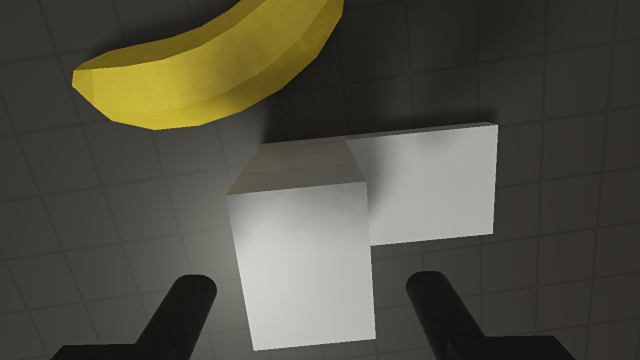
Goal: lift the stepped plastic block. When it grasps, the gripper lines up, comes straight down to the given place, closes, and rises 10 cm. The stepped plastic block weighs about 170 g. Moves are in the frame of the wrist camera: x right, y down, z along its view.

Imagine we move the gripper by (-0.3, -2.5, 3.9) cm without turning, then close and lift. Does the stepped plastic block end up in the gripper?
Yes.

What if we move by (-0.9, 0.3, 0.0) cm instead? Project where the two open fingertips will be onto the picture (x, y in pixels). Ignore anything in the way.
(188, 298) and (376, 295)
